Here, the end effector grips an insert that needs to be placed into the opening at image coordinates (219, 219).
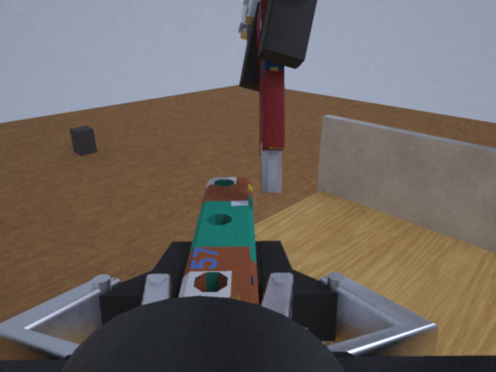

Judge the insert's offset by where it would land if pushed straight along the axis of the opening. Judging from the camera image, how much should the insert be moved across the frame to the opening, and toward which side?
18.8 mm toward the left

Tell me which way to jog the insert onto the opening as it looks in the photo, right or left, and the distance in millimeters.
Left, 18.8 millimeters

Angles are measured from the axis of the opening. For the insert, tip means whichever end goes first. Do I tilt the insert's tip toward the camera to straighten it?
No.

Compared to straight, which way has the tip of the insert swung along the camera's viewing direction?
Toward the camera

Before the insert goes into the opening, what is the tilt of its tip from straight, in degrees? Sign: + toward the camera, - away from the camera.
+24°

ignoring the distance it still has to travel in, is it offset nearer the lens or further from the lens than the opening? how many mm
further from the lens, 10.3 mm

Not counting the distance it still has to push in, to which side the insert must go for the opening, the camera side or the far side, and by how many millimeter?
To the camera side, 10.3 mm.

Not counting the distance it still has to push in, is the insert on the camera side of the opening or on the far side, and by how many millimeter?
On the far side, 10.3 mm.
